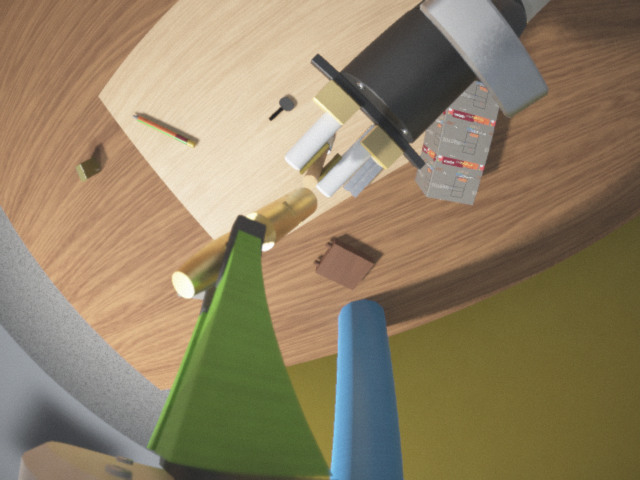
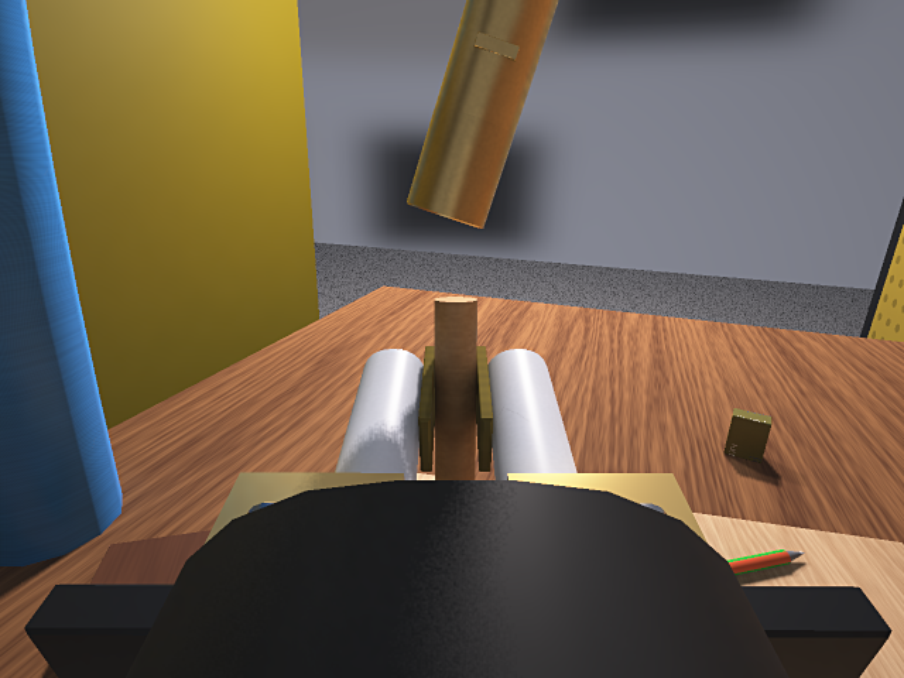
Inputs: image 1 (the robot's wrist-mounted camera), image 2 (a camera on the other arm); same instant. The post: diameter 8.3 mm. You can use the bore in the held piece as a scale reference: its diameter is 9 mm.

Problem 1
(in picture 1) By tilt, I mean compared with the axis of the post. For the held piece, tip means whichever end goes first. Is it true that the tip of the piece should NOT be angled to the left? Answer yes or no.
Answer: no
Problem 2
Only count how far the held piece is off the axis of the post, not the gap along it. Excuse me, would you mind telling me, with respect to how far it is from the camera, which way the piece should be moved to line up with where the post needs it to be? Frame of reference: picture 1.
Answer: Nearer the camera
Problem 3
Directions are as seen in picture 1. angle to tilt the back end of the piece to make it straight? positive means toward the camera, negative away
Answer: -9°
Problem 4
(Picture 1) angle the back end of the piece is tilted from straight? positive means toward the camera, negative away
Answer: +9°
